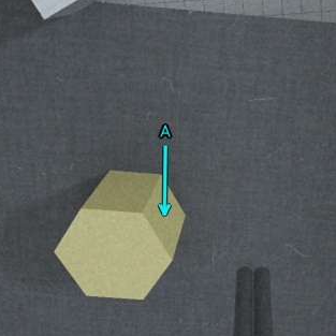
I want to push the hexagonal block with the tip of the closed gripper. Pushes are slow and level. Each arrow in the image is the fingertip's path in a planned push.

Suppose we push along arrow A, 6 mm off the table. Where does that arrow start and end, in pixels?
From (165, 146) to (164, 213)

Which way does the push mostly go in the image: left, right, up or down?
down

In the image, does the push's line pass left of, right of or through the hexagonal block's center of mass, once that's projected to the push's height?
Right of it

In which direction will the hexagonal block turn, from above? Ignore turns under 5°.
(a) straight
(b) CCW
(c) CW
c
